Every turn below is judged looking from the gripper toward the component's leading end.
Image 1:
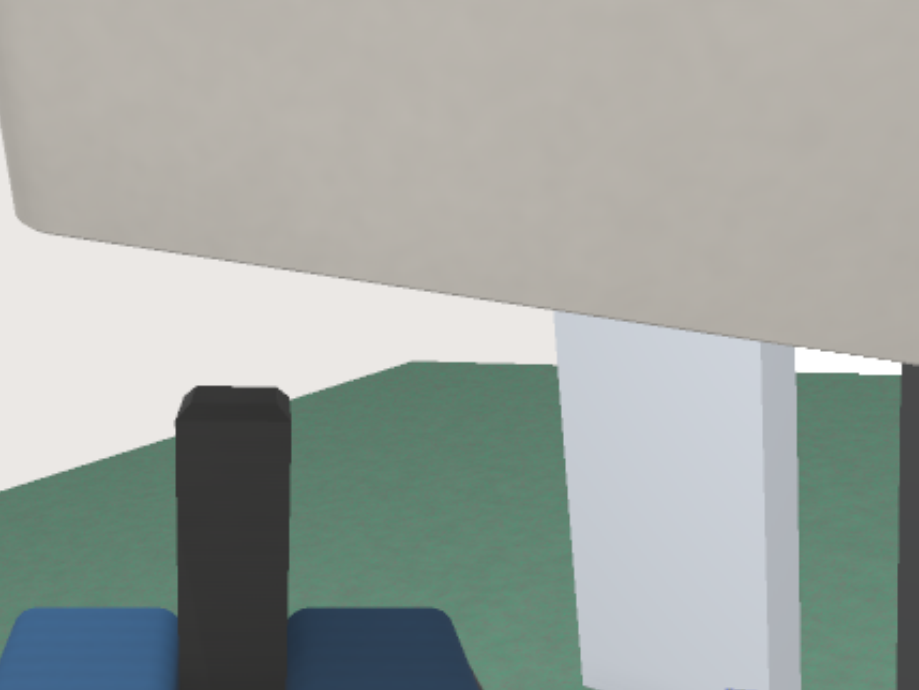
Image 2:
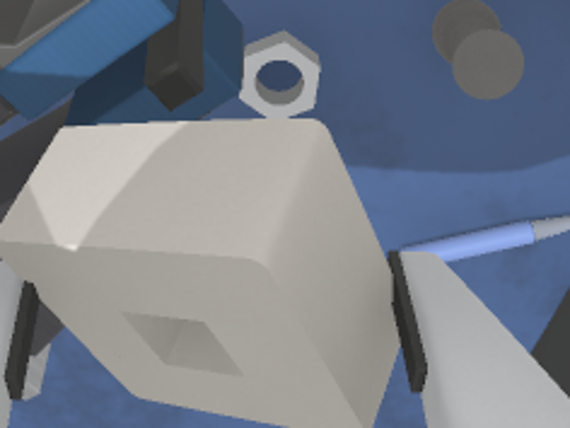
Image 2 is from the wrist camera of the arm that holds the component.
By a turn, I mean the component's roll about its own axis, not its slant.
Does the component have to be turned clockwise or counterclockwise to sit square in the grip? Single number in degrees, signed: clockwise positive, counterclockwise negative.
25.6
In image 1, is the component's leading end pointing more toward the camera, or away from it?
away
